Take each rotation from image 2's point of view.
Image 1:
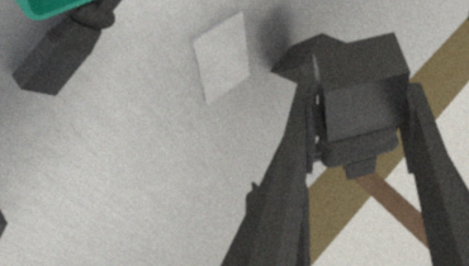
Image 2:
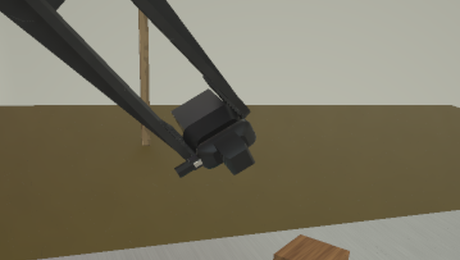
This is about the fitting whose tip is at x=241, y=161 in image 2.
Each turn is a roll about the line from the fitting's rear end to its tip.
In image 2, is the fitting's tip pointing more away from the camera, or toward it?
toward
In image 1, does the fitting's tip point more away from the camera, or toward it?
away
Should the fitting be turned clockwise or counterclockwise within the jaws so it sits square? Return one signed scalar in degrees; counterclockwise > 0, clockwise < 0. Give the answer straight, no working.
15
